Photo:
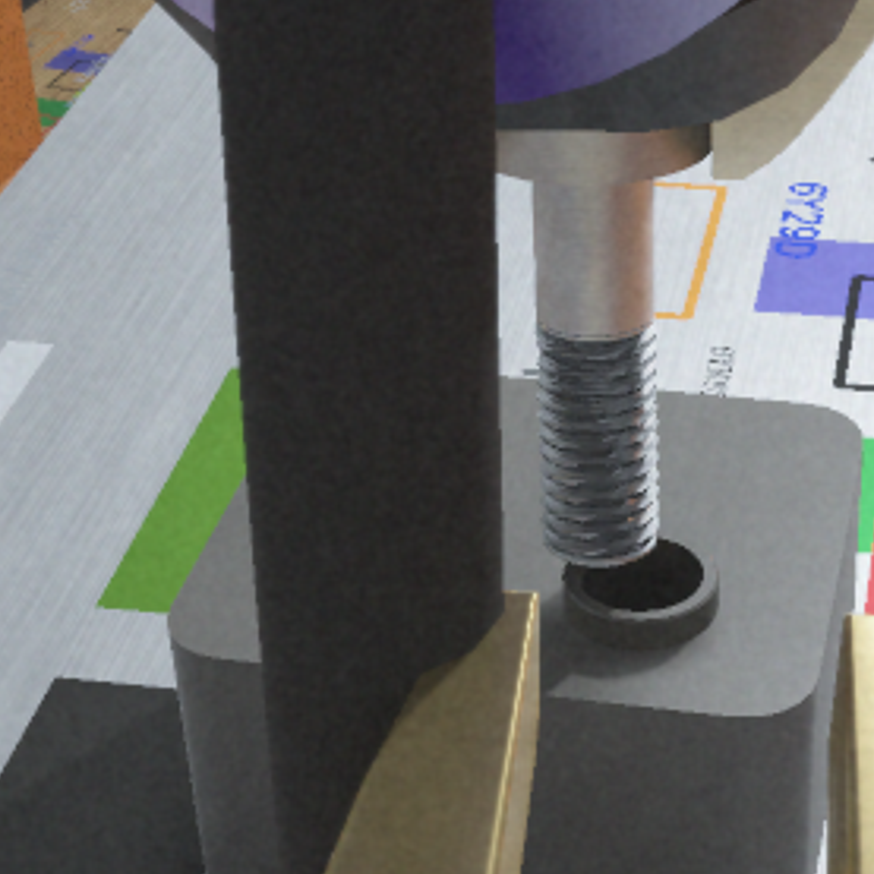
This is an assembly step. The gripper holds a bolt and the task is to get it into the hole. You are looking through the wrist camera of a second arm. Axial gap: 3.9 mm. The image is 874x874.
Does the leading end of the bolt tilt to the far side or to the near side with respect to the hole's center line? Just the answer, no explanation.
Near side
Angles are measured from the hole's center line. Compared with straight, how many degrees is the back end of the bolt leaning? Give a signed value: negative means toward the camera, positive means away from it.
+8°
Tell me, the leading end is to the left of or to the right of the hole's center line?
Left
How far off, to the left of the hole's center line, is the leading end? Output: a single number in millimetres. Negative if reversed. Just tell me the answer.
5.4
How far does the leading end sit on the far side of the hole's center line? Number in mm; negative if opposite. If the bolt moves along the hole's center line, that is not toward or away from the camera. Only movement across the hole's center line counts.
2.2
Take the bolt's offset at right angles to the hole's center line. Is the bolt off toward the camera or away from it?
away
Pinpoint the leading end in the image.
x=600, y=541
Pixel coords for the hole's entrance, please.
x=640, y=573
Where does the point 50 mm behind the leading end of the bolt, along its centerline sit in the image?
x=593, y=192
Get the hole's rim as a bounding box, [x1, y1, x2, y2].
[577, 536, 703, 611]
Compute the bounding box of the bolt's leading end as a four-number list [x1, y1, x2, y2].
[547, 516, 653, 567]
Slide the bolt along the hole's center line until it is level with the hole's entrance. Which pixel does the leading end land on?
x=600, y=564
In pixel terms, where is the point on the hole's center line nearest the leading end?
x=640, y=550
